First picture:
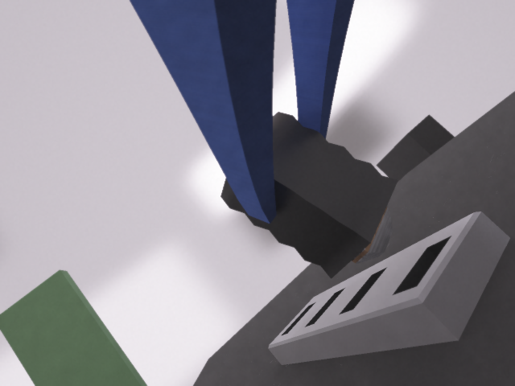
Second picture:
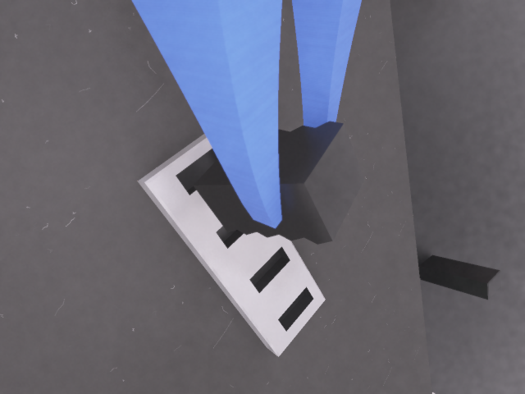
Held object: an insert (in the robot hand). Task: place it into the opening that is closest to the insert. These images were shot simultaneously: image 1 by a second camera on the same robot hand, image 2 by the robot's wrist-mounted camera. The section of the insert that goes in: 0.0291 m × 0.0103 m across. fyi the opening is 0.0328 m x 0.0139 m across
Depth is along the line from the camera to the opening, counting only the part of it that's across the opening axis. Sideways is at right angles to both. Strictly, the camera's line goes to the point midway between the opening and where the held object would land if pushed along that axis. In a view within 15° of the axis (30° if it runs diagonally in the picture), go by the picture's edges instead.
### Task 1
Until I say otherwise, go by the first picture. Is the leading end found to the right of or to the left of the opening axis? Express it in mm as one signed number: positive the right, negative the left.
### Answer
-4.5
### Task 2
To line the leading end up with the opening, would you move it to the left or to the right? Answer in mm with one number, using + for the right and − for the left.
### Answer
+4.5
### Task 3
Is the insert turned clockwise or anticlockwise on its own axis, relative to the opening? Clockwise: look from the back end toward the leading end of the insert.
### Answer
anticlockwise
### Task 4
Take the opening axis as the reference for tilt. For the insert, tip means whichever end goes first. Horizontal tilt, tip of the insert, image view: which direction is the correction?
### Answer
Left
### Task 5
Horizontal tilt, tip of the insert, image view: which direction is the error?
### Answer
Right
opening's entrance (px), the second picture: (204, 168)
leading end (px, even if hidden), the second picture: (220, 183)
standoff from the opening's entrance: 14.0 mm
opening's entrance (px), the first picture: (422, 264)
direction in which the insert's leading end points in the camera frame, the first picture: [0.82, 0.55, -0.15]
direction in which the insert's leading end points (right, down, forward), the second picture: [-0.74, -0.03, 0.67]
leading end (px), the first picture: (385, 243)
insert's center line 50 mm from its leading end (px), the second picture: (293, 182)
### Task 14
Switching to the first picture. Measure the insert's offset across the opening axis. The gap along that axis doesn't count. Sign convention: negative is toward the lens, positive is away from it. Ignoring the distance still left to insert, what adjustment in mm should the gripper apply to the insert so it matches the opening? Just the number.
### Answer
-7.5
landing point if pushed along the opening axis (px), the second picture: (209, 182)
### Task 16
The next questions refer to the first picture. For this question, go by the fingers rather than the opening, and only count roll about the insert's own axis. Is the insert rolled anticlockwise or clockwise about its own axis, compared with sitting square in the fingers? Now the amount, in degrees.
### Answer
anticlockwise, 4 deg
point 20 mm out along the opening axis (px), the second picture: (220, 169)
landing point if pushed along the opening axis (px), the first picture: (410, 268)
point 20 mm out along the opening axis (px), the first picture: (385, 227)
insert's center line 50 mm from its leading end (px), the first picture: (289, 180)
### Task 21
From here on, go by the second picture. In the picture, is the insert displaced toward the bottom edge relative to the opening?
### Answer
Yes
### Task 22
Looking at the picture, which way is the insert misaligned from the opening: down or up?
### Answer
Down
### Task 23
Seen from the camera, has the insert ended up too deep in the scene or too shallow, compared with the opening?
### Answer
Too deep
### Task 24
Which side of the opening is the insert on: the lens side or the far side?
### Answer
the far side
